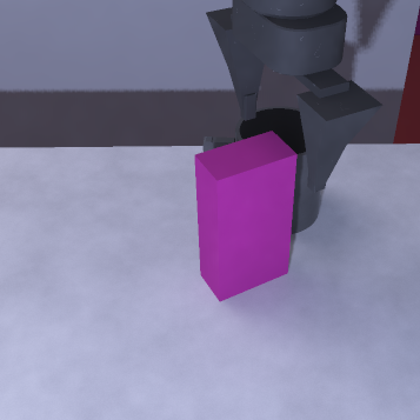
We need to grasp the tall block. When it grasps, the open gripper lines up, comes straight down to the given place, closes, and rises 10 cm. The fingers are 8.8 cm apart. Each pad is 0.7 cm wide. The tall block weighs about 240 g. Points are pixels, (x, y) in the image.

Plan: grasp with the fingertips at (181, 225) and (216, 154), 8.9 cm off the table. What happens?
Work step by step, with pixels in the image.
Way in: clear.
The fingers overlap it by 3.4 cm from their tips.
They meet a corner or a slope.
That's too steep for friction to hold.
Answer: It slips out as the fingers close.
